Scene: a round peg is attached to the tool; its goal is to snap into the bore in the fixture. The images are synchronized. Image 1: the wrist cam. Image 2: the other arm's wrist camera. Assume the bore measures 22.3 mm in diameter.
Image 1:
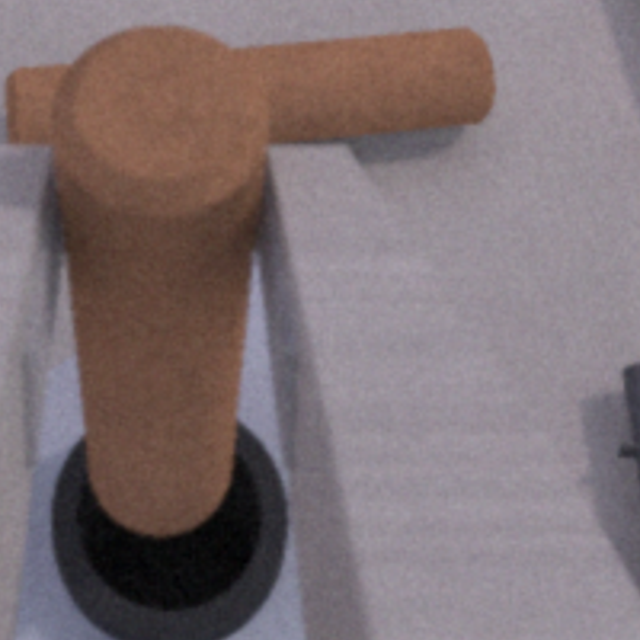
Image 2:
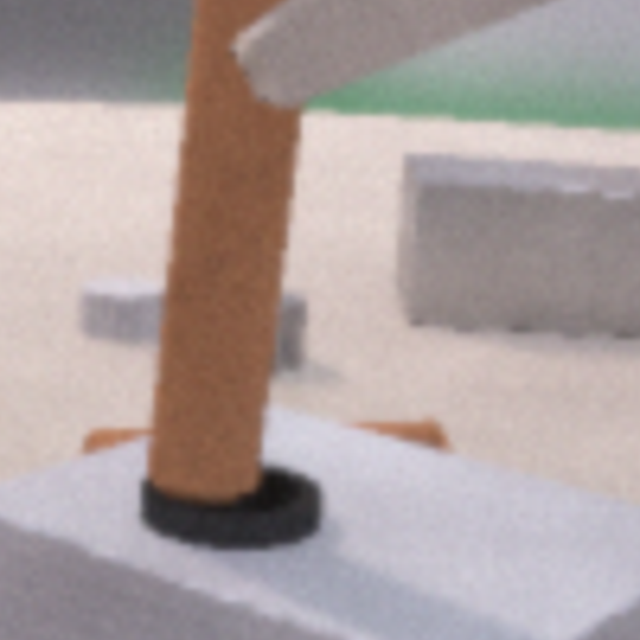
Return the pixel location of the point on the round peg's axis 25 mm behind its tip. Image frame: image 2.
(218, 332)
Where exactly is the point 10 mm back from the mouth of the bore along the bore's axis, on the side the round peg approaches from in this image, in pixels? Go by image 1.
(170, 479)
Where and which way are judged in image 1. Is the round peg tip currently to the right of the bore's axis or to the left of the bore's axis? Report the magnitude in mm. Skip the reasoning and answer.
left, 1.3 mm
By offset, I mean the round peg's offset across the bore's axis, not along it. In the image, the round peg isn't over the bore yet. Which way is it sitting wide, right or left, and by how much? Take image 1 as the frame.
Left, 1.3 mm
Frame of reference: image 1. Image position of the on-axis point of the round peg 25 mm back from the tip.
(160, 389)
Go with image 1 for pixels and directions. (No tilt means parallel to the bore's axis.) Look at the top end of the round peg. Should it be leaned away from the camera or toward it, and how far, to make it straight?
Away from the camera, 4 degrees
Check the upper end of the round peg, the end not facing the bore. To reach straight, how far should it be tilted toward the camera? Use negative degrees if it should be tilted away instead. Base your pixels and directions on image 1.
-4°
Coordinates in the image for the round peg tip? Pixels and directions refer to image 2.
(200, 488)
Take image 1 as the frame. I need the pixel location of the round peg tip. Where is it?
(160, 465)
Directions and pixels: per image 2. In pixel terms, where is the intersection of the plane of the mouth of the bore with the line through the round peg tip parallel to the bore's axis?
(200, 492)
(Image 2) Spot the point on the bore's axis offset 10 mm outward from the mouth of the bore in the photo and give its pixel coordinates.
(235, 427)
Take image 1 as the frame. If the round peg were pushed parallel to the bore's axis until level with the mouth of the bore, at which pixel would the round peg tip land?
(159, 467)
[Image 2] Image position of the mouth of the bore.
(231, 488)
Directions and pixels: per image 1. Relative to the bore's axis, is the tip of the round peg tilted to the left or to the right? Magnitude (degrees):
0 deg
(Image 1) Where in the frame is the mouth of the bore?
(169, 512)
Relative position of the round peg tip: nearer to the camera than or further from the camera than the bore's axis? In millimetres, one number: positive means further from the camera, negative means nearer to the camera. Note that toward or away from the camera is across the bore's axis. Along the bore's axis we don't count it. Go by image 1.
5.4
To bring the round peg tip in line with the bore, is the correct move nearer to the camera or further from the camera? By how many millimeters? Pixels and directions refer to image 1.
nearer, 5.4 mm
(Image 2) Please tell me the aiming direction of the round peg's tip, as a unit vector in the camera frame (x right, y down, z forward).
[-0.11, 0.95, 0.30]
